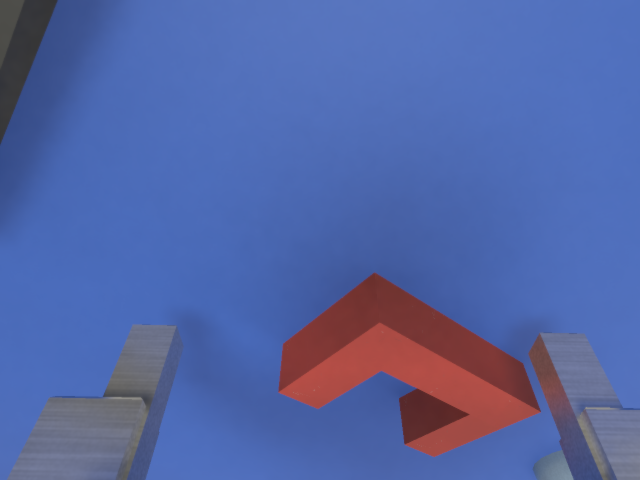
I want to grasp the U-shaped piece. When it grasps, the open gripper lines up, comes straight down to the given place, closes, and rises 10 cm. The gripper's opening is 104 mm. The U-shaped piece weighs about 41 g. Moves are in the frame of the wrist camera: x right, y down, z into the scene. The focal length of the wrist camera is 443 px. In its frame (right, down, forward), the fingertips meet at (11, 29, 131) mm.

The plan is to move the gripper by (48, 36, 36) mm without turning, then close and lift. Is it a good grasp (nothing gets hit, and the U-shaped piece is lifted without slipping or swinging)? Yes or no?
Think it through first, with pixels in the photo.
Open fingertips: (338, 410) and (616, 416)
Their height above the table: 13 mm
Way in: clear.
The fingers overlap it by 6 mm from their tips.
Width at the pads: 26 mm
Once gripped, the pads press on it head-on.
Weight: about 41 g
Center of mass: (418, 371), 31 mm horizontally from the middle of where it's gripped
The pads can hold that.
Answer: Yes
